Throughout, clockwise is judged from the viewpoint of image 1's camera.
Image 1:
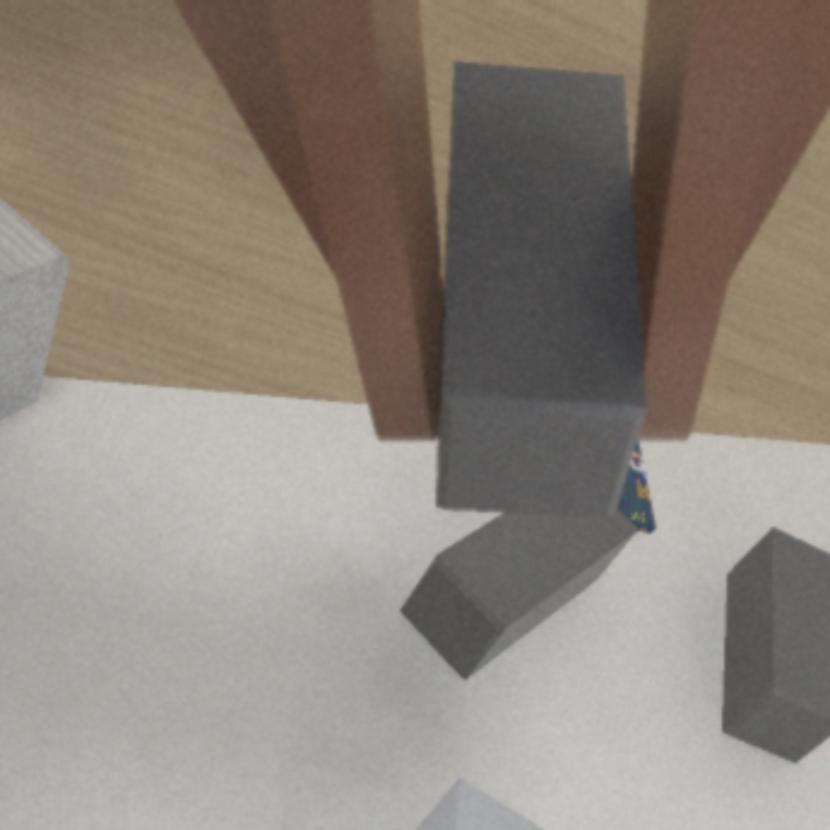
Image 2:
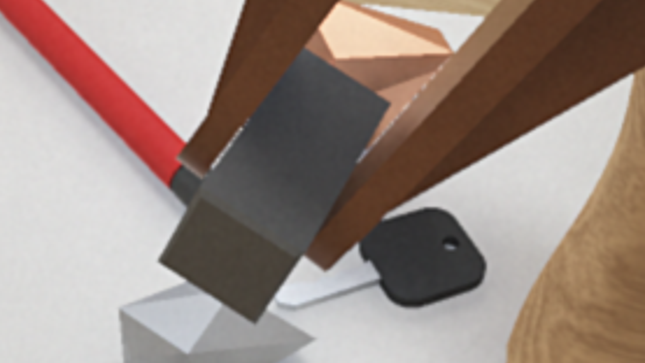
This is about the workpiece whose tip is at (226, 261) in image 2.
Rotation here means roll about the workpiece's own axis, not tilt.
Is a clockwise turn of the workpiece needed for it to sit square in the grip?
no
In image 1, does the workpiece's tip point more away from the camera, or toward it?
away
